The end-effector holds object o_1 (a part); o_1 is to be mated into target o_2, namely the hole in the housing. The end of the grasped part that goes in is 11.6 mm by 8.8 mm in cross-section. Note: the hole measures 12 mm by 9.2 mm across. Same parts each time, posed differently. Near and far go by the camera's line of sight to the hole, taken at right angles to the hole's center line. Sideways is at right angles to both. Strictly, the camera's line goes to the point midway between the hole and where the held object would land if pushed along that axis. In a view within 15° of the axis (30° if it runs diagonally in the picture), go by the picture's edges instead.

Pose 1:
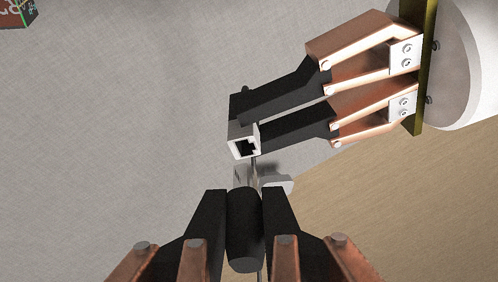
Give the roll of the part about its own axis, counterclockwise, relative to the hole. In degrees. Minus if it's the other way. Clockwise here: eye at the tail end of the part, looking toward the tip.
2
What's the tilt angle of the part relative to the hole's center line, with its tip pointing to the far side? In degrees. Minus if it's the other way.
0
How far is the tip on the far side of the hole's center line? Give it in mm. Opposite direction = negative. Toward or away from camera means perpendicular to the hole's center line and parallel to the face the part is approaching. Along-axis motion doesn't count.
-5
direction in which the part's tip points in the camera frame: [-0.02, -0.70, 0.72]

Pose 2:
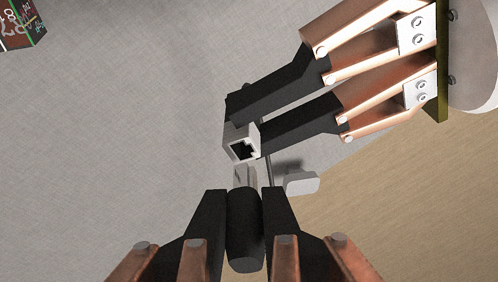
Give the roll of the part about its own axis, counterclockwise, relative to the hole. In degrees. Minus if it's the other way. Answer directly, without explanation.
-6
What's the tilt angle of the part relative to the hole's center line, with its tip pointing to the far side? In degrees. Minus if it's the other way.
1
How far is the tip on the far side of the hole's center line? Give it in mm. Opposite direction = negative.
4
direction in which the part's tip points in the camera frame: [-0.02, -0.70, 0.72]

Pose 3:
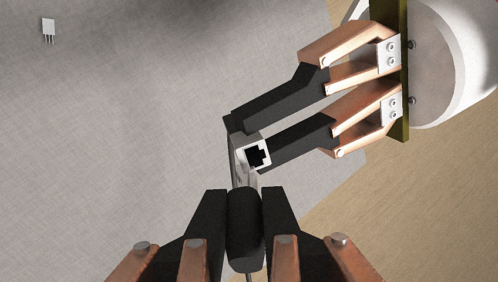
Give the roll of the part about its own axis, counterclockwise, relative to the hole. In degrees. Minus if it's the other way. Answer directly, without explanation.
4
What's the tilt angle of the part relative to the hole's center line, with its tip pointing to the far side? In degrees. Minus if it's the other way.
-12
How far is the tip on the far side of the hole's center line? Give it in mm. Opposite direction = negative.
3
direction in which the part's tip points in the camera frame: [-0.02, -0.70, 0.72]

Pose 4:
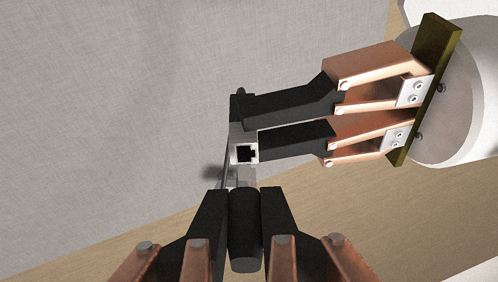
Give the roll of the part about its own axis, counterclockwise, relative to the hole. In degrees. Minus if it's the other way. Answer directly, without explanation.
0
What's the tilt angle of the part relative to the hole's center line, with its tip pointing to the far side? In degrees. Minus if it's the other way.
0
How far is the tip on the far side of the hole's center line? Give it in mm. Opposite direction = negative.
0
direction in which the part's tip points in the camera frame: [-0.02, -0.70, 0.72]

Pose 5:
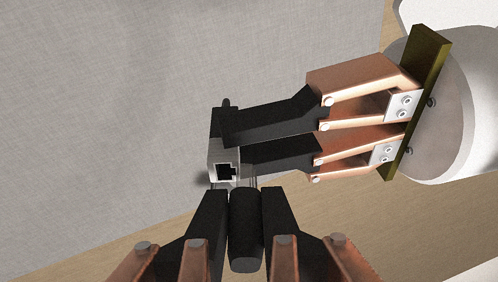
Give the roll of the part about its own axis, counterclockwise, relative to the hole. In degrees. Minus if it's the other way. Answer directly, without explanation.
-10
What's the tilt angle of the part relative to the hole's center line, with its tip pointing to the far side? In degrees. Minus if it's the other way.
0
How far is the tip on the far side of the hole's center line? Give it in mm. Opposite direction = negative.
-1
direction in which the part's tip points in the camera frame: [-0.03, -0.70, 0.72]

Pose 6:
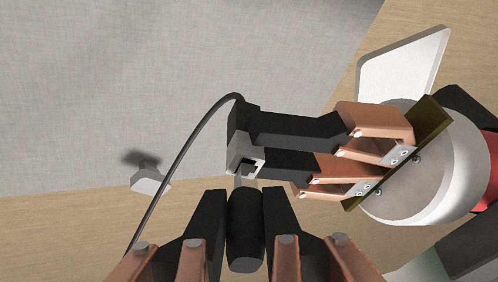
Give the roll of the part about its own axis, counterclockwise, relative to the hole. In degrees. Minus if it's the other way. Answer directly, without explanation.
4
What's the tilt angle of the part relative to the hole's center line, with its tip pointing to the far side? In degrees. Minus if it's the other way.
0
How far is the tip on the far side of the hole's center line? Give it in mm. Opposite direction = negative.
1
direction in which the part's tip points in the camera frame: [-0.02, -0.70, 0.72]

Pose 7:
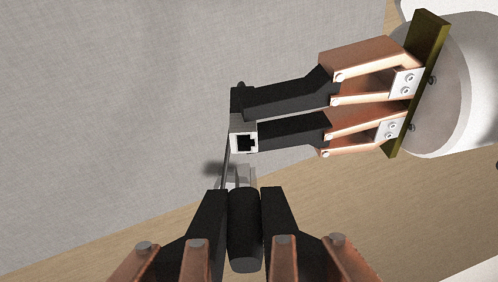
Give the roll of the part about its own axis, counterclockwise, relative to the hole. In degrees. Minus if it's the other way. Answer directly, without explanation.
5
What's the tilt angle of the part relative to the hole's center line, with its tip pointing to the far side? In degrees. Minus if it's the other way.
0
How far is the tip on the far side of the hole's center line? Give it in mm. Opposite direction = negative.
-2
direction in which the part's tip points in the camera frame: [-0.02, -0.70, 0.71]

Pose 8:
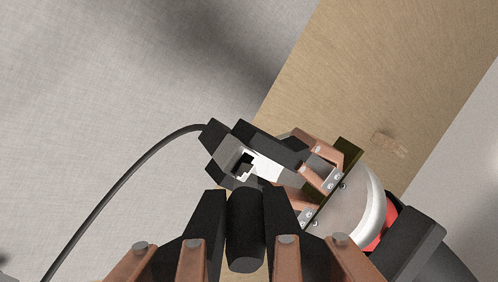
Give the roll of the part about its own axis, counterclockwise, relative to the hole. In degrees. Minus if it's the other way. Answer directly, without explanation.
21
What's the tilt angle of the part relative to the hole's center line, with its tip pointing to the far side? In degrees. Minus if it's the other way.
-3
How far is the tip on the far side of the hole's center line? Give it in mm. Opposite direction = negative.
1
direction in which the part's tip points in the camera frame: [-0.02, -0.70, 0.72]
